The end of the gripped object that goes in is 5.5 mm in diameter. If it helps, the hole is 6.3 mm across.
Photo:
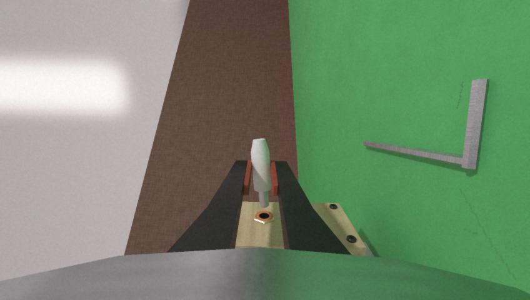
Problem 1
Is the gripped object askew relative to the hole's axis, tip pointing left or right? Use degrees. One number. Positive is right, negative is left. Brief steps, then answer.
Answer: Tip at (264, 206)
30 mm back along its center line: (260, 156)
If it were straight, that would be at (265, 158)
The difference has a component of 5.3 px left
At about 1.8 px/mm, that's 5.3 / 1.8 = 2.9 mm
Its back end leans asin(2.9 / 30) = 6° that way, so its tip points right
Final answer: 6
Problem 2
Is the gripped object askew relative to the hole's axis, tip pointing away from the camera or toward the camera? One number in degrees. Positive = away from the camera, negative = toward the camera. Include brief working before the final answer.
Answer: Tip at (264, 206)
30 mm back along its center line: (260, 156)
If it were straight, that would be at (265, 158)
The difference has a component of 2.2 px away from the camera
At about 0.59 px/mm, that's 2.2 / 0.59 = 3.7 mm
Its back end leans asin(3.7 / 30) = 7° that way, so its tip points toward the camera
Final answer: -7
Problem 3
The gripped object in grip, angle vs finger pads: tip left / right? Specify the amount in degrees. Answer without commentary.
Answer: 6 degrees right
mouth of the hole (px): (264, 215)
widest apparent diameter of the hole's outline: 10 px
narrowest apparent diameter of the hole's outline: 6 px
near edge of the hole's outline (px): (264, 218)
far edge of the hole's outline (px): (264, 212)
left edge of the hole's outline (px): (258, 215)
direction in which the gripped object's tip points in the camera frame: [0.07, 0.98, 0.17]
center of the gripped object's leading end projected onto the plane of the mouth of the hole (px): (264, 215)
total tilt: 9 degrees
